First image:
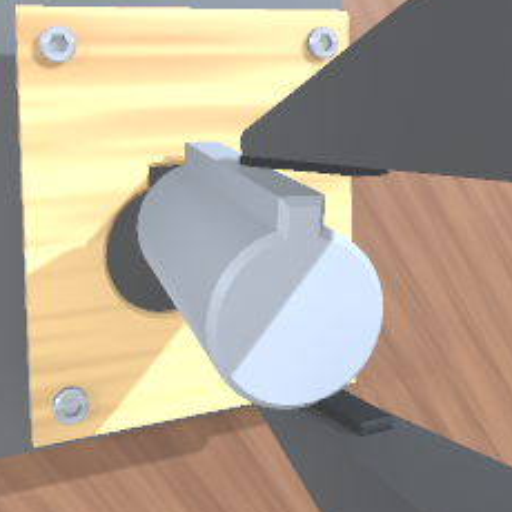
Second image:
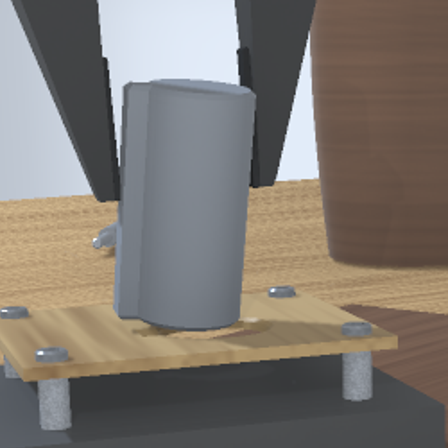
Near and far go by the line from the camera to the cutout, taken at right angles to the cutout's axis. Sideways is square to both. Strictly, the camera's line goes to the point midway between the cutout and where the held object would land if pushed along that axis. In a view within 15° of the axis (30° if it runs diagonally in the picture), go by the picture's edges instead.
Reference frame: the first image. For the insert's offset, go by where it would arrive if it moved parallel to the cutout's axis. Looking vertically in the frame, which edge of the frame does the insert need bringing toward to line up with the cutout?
The bottom edge
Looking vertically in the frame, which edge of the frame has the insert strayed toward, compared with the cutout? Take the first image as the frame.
The top edge
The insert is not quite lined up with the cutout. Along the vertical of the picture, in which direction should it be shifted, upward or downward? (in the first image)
Downward
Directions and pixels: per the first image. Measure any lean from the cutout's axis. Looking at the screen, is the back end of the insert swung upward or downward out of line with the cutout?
downward
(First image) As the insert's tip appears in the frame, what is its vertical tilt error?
Tip tilted up
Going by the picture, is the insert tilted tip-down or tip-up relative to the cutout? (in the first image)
tip-up
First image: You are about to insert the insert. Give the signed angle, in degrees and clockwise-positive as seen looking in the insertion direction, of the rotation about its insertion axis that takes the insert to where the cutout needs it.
-2°
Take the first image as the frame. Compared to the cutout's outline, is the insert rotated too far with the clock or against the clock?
with
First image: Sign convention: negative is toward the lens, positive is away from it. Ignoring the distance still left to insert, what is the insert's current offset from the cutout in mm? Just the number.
1.5
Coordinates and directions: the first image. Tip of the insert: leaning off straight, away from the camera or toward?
Away
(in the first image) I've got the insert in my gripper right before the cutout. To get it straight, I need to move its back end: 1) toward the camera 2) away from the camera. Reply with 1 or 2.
2
